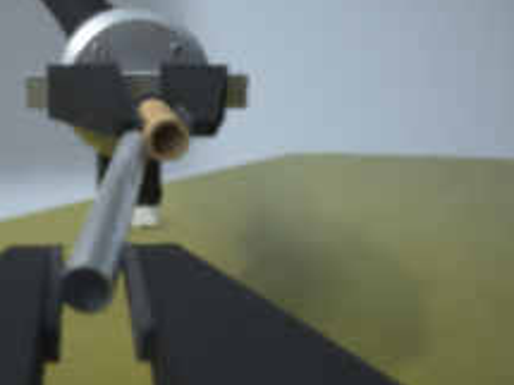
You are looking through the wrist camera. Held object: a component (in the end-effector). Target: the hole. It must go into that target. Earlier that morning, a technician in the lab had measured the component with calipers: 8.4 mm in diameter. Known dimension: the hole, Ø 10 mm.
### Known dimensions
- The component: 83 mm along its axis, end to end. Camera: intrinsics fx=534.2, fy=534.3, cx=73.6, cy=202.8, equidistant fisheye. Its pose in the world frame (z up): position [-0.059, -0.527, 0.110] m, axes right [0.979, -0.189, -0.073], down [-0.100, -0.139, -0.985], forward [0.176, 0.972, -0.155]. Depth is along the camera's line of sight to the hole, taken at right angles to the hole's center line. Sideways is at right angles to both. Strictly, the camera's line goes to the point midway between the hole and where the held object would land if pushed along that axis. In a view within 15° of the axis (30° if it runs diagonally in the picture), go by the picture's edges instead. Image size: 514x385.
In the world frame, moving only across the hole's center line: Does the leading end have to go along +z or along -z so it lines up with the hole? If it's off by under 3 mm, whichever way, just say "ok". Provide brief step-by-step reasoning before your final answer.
Move right ≈ 9.5 mm, along [0.87, -0.28, 0.41]
Move to the far side ≈ 3.9 mm, along [0.45, 0.10, -0.89]
z: 9.5 × 0.41 + 3.9 × -0.89 = 0.4 mm
So: ok
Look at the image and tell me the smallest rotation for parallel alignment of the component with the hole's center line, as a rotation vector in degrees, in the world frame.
[0, -2, 10]
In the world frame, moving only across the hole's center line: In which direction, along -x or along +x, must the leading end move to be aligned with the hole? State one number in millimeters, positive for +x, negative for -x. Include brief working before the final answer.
Move right ≈ 9.5 mm, along [0.87, -0.28, 0.41]
Move to the far side ≈ 3.9 mm, along [0.45, 0.10, -0.89]
x: 9.5 × 0.87 + 3.9 × 0.45 = 10.0 mm
So: 10.0
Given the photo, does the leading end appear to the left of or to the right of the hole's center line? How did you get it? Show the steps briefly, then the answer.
Leading end at (133, 144), hole at (168, 140)
Gap along the axis ≈ 0.9 mm
Pushed straight in, it lands at (133, 144)
Its miss has a component of 32.2 px left
Scale that way ≈ 3.41 px/mm
Offset = 32.2 / 3.41 = 9.4 mm
So: Left
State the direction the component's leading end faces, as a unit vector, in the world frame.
[0.38, 0.90, 0.20]
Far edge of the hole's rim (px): (175, 154)
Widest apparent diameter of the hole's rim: 34 px
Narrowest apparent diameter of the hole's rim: 32 px
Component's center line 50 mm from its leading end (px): (113, 207)
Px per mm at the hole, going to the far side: 3.3
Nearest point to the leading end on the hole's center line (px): (168, 141)
